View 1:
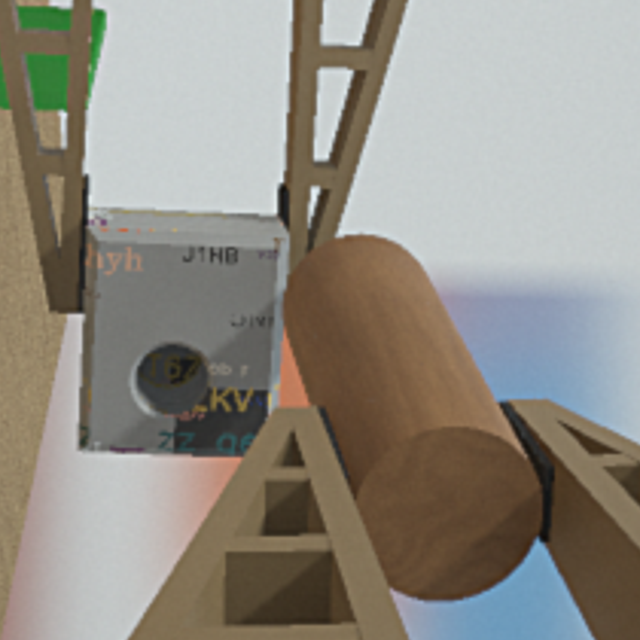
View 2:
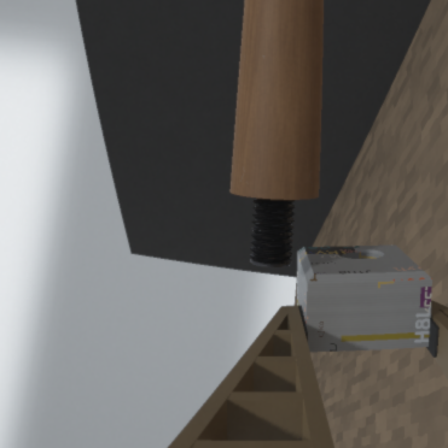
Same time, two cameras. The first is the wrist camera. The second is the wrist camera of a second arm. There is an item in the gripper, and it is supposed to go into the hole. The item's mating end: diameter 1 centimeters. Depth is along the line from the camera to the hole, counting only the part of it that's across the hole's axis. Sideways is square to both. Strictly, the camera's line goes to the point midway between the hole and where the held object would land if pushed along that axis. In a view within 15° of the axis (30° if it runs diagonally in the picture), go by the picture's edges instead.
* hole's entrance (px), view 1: (172, 381)
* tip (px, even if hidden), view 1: (346, 280)
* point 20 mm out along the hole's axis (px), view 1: (178, 423)
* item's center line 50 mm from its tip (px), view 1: (389, 380)
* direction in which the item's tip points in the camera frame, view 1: [0.00, -0.01, 1.00]
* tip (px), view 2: (270, 263)
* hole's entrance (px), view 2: (361, 253)
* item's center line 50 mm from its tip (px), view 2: (282, 48)
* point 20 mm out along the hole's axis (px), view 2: (362, 178)
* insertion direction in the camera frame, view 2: [0.00, 1.00, -0.01]
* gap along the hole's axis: 1.8 mm
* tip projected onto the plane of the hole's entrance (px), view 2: (270, 270)
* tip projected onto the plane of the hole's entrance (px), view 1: (344, 277)

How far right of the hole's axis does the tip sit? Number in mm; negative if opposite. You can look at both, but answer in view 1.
28.5

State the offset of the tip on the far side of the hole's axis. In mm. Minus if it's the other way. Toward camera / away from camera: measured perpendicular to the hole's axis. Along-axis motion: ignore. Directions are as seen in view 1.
-5.3

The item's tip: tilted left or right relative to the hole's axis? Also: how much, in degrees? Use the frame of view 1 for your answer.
right, 3 degrees

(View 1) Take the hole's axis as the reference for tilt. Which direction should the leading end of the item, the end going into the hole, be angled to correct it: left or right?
left

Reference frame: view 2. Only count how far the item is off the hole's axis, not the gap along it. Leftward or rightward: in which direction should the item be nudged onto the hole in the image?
Rightward

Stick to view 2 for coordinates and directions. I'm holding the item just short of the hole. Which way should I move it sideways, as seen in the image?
Right.
